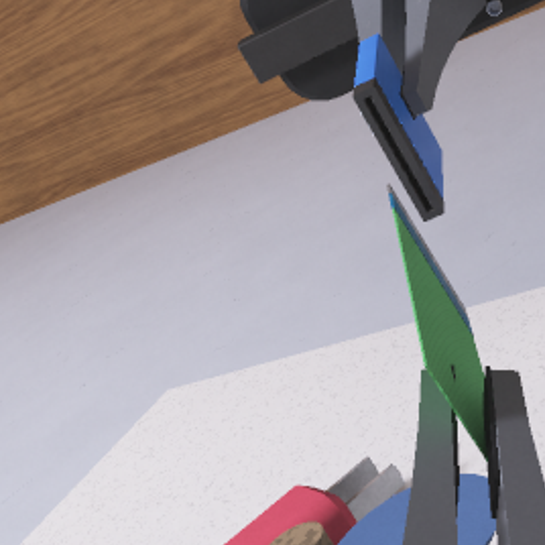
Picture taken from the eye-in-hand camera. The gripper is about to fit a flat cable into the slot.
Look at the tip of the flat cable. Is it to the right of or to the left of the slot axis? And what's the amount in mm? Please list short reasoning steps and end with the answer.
Tip at [427, 249], slot at [399, 156]
Gap along the axis ≈ 49.5 mm
Pushed straight in, it lands at [426, 132]
Its miss has a component of 26.2 px to the right
Scale that way ≈ 4.81 px/mm
Offset = 26.2 / 4.81 = 5.4 mm
So: 5.4 mm right

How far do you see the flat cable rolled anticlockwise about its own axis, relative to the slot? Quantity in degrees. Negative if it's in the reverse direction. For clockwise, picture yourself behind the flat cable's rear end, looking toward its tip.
1

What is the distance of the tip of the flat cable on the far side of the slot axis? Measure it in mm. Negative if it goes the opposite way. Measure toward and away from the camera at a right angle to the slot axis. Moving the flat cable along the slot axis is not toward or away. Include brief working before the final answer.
Tip at [427, 249], slot at [399, 156]
Gap along the axis ≈ 49.5 mm
Pushed straight in, it lands at [426, 132]
Its miss has a component of 24.5 px nearer to the camera
Scale that way ≈ 4.48 px/mm
Offset = 24.5 / 4.48 = 5.5 mm
So: -5.5

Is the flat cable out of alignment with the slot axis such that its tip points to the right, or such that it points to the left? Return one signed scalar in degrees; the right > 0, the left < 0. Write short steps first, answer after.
Tip at [427, 249]
50 mm back along its center line: [467, 408]
If it were straight, that would be at [429, 429]
The difference has a component of 37.6 px to the right
At about 7.43 px/mm, that's 37.6 / 7.43 = 5.1 mm
Its rear end leans asin(5.1 / 50) = 6° that way, so its tip points to the left
So: -6

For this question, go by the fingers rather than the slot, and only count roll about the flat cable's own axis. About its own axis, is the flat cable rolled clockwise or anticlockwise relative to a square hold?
anticlockwise

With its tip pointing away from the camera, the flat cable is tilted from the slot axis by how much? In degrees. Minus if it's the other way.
4

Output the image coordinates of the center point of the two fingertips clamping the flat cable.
[468, 385]

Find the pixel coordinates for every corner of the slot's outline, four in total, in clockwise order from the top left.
[364, 100], [370, 97], [433, 209], [427, 212]

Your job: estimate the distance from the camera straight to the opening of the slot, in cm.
24.3 cm

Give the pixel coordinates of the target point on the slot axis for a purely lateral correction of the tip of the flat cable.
[395, 276]
